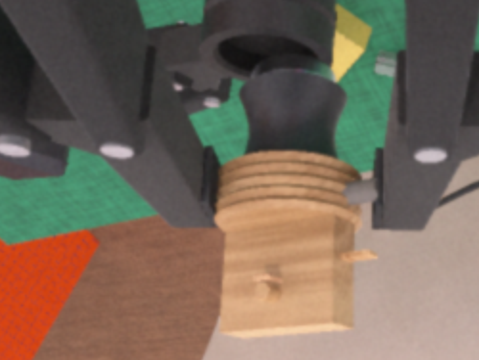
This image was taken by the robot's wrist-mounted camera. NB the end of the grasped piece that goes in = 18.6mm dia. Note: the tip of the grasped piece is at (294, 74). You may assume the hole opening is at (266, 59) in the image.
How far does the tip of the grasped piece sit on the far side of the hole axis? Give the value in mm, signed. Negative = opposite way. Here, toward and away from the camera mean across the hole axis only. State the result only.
4.6

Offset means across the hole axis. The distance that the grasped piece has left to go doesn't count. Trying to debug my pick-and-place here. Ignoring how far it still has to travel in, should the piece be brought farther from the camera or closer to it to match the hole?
Closer

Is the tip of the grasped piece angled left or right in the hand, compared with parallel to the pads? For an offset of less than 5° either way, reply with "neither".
neither

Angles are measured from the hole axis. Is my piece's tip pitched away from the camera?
Yes.

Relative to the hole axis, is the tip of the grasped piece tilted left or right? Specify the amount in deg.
Left, 1.1°

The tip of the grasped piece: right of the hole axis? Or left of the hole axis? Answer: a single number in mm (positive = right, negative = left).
6.2

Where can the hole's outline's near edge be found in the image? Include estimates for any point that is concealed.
(267, 36)

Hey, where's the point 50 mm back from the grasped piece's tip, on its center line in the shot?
(286, 295)

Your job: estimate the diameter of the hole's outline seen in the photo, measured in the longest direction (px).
98 px

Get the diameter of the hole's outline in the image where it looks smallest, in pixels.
42 px

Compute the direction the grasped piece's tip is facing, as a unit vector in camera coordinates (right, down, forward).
[0.01, -0.95, 0.32]

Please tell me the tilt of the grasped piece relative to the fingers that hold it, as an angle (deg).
89.0°

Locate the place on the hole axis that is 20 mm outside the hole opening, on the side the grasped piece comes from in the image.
(260, 147)

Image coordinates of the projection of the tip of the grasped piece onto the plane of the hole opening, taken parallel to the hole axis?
(294, 70)

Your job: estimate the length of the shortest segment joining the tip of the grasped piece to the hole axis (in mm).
7.7 mm
